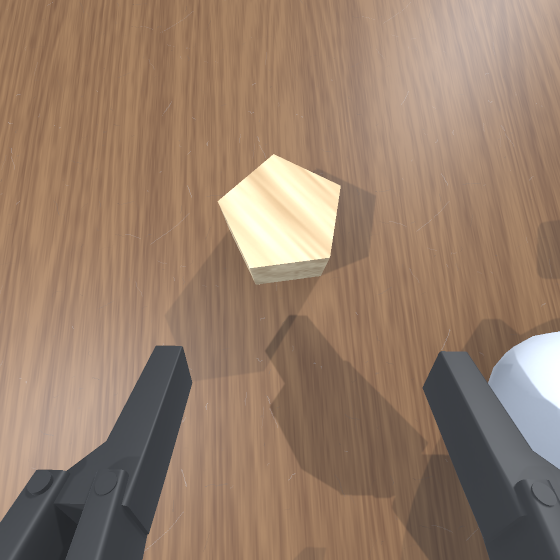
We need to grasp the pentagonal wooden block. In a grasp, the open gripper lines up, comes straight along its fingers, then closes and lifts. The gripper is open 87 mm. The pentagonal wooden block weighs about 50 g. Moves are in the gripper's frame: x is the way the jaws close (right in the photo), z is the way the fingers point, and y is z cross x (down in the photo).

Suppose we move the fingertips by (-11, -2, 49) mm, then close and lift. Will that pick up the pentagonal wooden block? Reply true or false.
false
